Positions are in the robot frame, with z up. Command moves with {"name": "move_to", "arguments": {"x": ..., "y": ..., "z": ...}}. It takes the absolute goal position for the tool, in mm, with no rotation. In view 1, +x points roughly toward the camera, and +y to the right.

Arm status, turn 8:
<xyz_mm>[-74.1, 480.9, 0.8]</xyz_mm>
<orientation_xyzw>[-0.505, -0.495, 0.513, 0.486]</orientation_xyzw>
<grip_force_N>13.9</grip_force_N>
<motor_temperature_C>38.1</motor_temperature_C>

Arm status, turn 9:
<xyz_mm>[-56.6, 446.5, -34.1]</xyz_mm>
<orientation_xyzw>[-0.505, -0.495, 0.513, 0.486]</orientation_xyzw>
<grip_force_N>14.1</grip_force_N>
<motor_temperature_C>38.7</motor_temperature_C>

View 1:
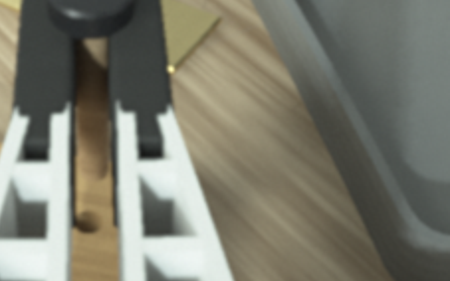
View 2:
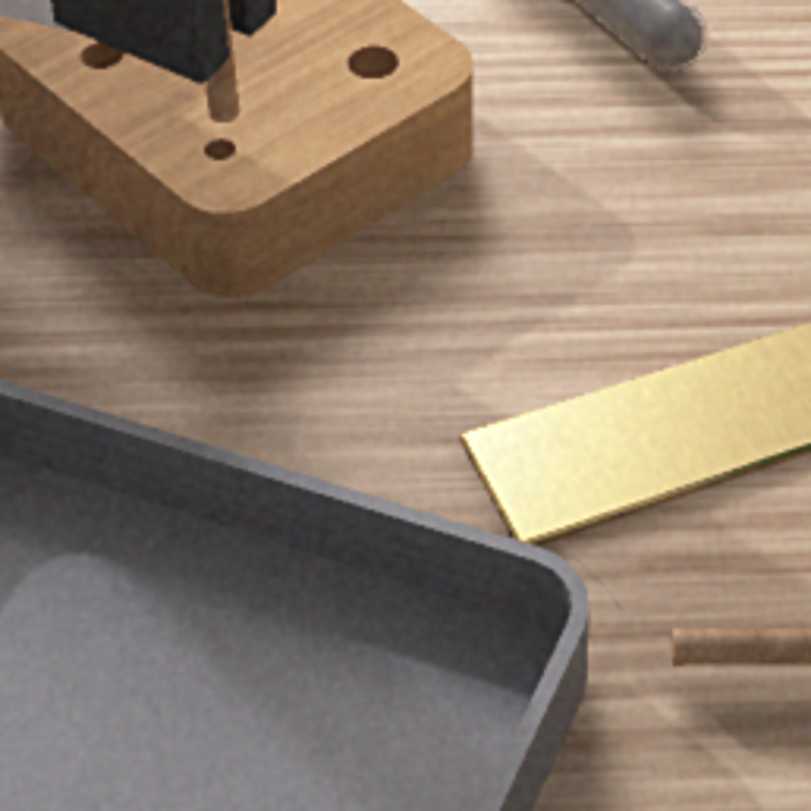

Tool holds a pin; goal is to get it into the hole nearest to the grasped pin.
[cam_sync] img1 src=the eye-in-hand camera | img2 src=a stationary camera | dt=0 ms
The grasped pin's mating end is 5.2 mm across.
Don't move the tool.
{"name": "move_to", "arguments": {"x": -56.6, "y": 446.5, "z": -34.1}}

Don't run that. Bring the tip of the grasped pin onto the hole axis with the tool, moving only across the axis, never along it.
{"name": "move_to", "arguments": {"x": -53.8, "y": 445.1, "z": -34.1}}
